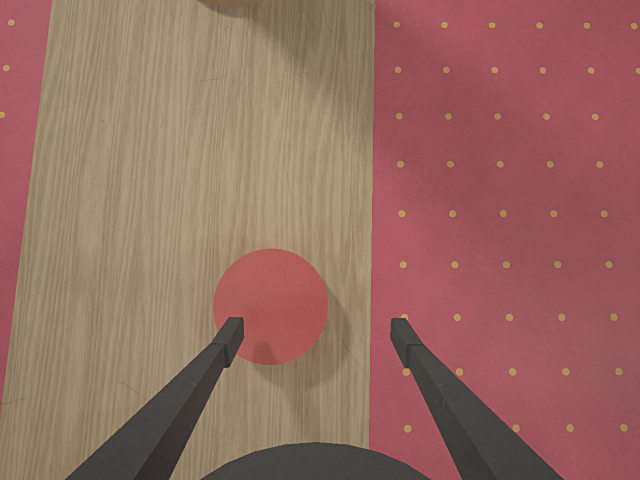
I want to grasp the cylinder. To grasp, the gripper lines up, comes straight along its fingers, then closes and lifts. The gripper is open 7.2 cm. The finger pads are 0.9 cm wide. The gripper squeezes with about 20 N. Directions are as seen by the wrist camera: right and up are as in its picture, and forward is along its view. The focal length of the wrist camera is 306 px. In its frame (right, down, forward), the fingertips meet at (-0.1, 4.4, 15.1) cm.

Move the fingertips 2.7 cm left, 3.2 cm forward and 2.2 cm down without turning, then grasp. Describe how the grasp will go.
It slips out as the fingers close.

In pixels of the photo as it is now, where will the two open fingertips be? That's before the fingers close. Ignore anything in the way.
(211, 349) and (332, 350)

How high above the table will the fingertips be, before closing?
0.5 cm
